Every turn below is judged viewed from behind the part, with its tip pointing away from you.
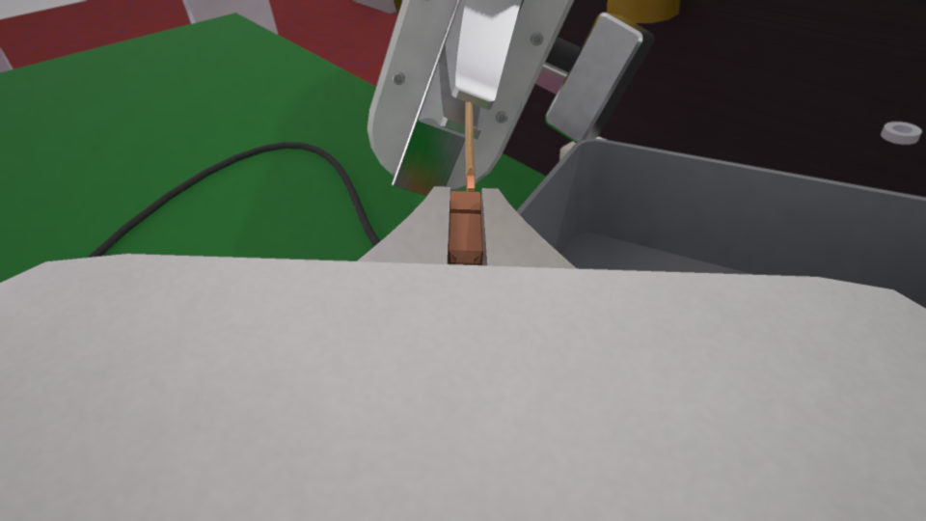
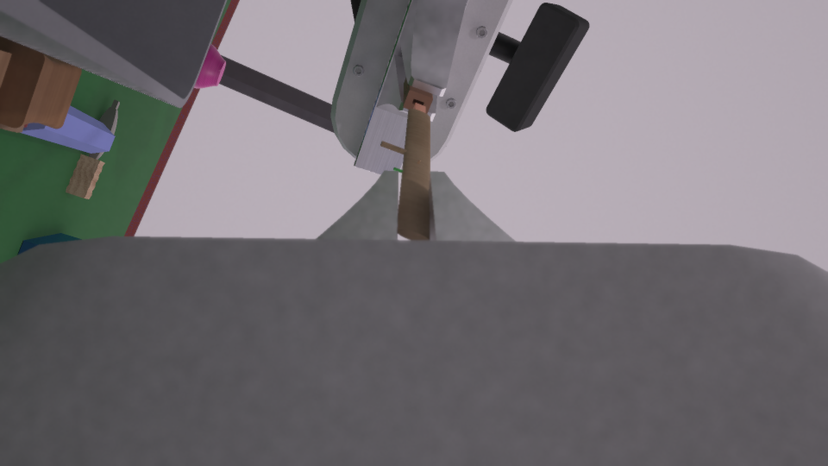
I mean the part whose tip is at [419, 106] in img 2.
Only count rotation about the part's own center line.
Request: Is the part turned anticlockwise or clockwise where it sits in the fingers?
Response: clockwise

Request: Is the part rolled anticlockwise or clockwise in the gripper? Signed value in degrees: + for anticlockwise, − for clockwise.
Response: -20
